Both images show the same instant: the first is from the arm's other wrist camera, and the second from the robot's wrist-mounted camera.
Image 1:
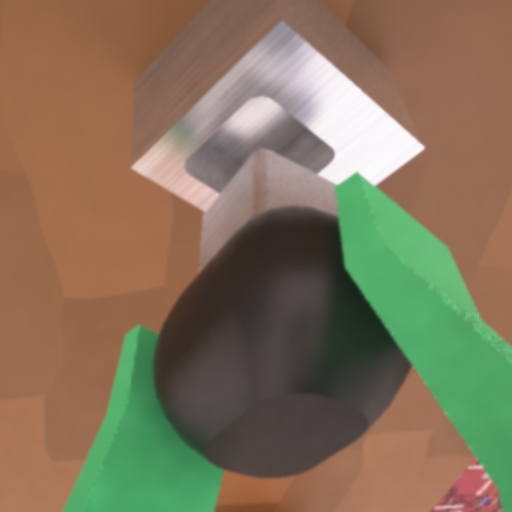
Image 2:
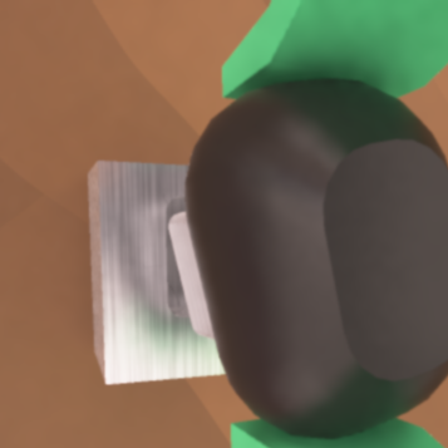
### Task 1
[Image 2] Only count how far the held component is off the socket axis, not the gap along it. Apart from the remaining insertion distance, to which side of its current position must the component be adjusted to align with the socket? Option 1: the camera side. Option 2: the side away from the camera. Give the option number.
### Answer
2

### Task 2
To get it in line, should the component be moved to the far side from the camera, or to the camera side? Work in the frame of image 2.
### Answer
To the far side from the camera, 2 mm.

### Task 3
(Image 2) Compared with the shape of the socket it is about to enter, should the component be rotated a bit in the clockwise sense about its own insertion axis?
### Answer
Yes

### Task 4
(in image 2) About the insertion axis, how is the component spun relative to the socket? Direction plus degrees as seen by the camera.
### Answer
CCW 12.0°

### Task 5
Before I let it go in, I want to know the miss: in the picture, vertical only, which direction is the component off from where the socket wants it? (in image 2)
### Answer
Down

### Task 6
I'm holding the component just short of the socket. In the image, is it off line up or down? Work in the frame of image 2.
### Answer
down

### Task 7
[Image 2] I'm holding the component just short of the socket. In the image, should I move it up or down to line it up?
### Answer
up

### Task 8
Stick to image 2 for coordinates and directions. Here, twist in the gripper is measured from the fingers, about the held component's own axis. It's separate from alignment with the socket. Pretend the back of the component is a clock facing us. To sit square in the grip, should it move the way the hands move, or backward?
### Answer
It should move the way the hands move, 12.0°.

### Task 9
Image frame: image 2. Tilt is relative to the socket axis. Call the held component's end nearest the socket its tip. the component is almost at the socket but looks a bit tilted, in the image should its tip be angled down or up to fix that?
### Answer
its tip should be angled up.

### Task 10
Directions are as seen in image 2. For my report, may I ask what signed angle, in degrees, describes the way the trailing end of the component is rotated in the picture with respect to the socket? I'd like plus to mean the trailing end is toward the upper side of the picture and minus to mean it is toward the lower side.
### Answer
+5.0°

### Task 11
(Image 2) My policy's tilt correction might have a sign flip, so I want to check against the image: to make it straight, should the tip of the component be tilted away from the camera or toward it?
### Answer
The tip should be tilted away from the camera.

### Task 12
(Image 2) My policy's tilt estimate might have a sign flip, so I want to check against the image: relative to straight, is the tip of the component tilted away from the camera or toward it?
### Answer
The tip is tilted toward the camera.

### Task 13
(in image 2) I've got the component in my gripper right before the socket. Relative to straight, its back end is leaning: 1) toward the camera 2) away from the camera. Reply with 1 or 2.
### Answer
2
